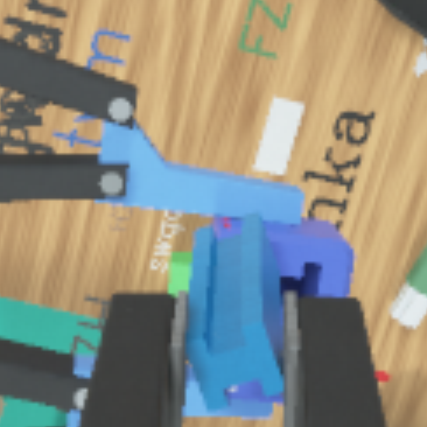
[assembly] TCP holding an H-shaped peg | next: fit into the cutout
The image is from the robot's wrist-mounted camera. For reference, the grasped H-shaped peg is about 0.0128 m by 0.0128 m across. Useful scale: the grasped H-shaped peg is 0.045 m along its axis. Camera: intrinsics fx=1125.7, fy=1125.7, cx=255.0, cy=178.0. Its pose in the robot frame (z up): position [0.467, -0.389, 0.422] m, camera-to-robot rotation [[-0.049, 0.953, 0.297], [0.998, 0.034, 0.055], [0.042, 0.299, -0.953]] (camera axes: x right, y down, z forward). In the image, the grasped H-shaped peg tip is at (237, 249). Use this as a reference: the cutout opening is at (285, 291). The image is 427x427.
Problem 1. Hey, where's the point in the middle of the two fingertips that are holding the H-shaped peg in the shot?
(235, 334)
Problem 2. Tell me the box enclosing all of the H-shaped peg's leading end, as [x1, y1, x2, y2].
[197, 213, 277, 284]
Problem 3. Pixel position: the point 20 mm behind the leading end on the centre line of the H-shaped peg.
(236, 296)
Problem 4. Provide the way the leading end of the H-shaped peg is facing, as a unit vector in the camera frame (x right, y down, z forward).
[-0.01, -0.35, 0.94]
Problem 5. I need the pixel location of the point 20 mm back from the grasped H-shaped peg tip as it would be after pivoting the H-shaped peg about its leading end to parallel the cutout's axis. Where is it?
(245, 275)
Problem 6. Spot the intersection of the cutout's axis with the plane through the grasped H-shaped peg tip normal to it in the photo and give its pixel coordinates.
(290, 303)
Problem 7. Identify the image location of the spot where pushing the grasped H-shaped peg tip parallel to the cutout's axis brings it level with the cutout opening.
(234, 239)
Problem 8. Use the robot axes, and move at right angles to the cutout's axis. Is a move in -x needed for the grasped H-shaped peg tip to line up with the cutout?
No
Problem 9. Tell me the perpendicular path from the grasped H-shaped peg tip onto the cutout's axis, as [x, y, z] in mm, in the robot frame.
[10.5, 10.8, 1.0]
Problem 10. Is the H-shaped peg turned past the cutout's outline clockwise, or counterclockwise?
counterclockwise
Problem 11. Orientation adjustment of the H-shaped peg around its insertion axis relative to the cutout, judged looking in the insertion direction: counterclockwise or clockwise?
clockwise
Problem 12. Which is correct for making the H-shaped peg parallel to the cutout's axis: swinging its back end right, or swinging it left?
Right
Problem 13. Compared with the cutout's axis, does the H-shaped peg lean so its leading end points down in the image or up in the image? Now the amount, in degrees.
Up, 11°
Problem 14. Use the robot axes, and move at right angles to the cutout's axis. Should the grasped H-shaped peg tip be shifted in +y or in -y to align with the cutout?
+y
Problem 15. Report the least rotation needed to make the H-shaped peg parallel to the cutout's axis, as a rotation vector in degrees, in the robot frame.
[-4, -11, 0]
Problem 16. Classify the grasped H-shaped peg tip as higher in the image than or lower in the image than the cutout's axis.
Higher
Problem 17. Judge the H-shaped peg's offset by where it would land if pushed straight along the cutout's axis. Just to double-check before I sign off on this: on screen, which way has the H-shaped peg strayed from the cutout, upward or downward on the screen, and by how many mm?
Upward, 11 mm
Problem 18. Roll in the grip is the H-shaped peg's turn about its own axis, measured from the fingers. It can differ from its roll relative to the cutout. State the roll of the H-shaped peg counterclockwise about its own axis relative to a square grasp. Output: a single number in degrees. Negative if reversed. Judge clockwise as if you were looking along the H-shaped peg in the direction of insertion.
19
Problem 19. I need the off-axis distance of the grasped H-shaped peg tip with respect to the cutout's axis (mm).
15 mm
